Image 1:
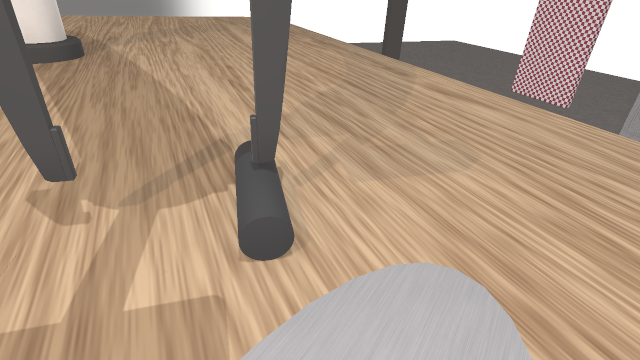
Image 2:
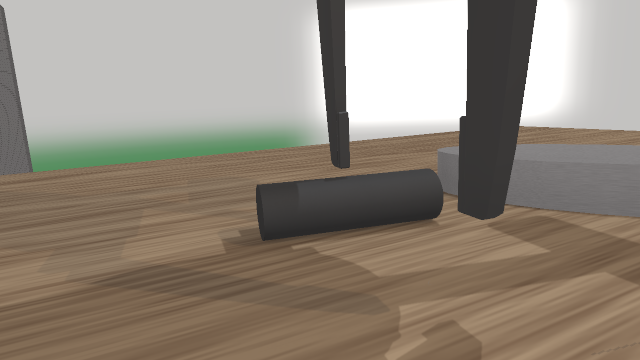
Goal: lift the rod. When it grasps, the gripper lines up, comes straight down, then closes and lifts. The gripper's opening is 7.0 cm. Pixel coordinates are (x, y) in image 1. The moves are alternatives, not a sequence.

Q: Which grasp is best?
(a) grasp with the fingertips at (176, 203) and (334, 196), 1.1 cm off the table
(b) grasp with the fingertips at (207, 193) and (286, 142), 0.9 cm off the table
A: (a)

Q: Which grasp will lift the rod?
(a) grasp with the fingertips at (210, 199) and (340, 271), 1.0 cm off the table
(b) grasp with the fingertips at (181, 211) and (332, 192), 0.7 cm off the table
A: (b)

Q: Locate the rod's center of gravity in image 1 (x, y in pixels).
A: (259, 191)

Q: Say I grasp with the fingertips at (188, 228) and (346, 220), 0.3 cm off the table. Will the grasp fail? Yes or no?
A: No

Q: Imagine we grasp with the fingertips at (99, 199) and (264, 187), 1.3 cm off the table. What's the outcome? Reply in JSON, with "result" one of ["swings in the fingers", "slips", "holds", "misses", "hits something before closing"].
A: {"result": "hits something before closing"}

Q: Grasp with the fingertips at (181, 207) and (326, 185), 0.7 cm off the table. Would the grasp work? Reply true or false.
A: true

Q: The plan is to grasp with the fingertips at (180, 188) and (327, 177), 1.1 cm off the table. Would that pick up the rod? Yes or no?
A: Yes

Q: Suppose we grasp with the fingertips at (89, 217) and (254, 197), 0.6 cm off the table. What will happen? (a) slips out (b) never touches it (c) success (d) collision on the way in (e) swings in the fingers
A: d

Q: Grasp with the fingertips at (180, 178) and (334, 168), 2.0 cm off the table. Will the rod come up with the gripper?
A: No
